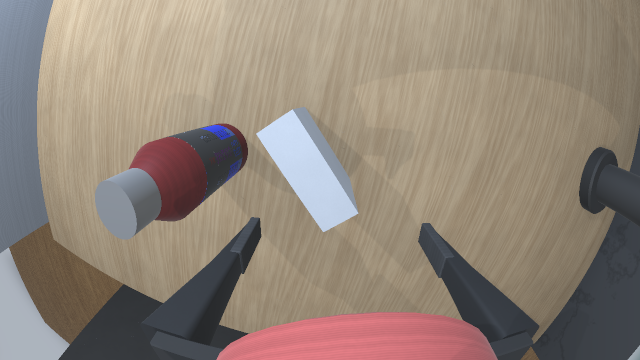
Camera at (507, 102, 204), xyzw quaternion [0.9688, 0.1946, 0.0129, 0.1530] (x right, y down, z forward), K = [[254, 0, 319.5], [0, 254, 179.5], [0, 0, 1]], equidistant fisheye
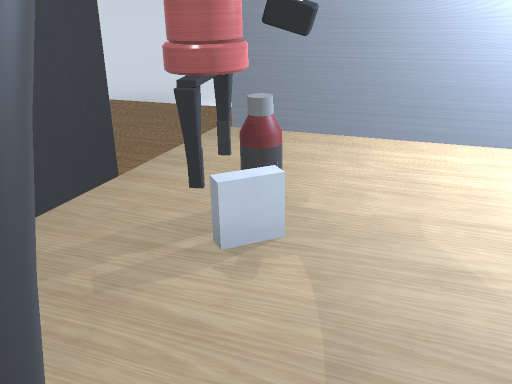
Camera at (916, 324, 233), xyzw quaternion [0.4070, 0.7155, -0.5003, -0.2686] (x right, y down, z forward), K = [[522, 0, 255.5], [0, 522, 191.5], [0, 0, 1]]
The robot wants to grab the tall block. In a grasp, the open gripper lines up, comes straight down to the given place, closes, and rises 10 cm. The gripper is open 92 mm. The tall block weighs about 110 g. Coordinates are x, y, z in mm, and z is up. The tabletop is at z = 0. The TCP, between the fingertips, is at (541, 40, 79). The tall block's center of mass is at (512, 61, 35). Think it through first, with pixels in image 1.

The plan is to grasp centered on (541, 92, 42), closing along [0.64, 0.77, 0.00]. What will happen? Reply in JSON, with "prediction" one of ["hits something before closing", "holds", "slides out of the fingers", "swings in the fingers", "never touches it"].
Open fingertips: (308, 167) and (431, 106)
Their height above the table: 42 mm
Way in: a finger hits the tall block at (292, 175).
Answer: {"prediction": "hits something before closing"}
